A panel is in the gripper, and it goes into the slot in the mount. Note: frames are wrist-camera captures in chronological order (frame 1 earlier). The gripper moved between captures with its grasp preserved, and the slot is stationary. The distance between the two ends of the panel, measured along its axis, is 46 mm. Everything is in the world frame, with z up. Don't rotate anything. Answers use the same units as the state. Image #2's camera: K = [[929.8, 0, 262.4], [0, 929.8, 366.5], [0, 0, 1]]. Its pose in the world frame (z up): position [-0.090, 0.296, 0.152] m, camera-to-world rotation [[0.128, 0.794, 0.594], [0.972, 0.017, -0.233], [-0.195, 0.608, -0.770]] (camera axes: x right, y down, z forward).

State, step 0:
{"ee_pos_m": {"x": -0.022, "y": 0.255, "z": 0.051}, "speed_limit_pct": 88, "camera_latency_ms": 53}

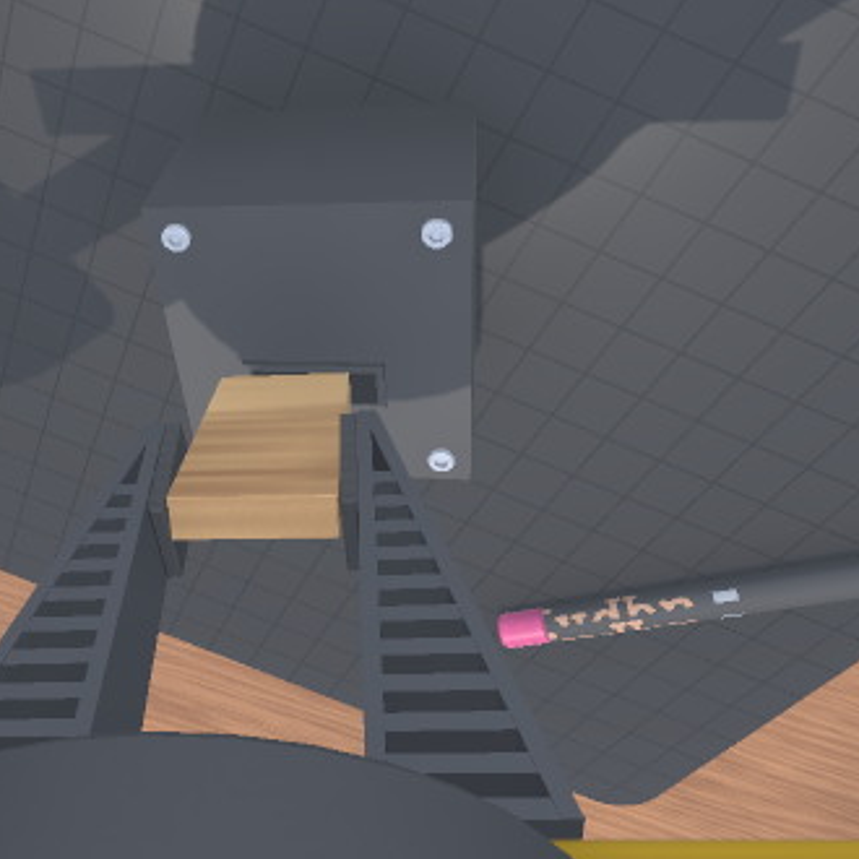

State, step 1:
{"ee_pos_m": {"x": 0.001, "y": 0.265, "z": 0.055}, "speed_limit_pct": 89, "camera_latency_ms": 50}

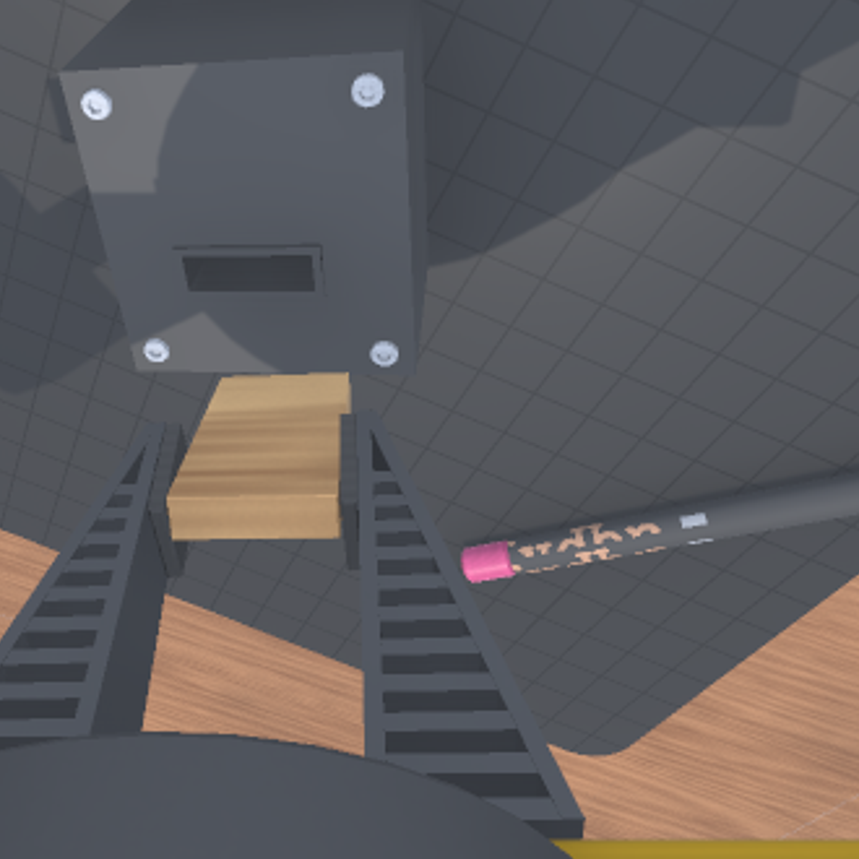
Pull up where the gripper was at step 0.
{"x": -0.022, "y": 0.255, "z": 0.051}
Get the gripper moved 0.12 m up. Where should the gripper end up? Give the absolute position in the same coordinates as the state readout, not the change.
{"x": 0.001, "y": 0.265, "z": 0.175}
